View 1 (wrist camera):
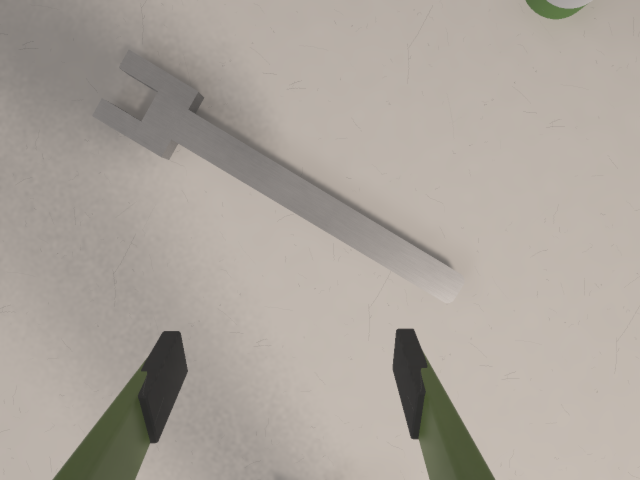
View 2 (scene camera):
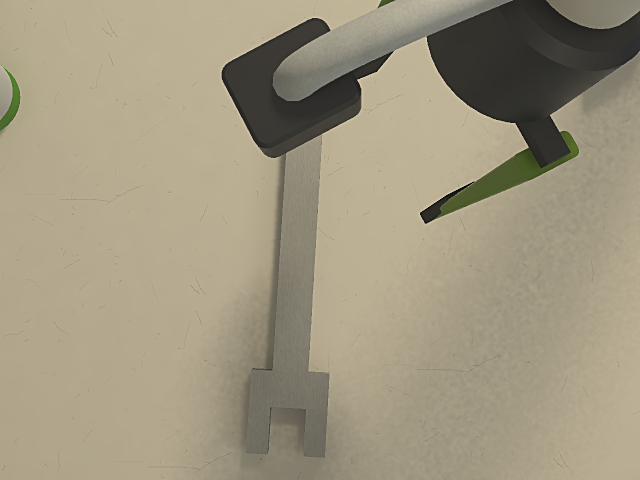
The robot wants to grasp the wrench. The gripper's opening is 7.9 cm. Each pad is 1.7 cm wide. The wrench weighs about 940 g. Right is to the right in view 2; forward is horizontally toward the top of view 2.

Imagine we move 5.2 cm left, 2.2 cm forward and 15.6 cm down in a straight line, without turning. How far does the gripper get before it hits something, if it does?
About 14.3 cm
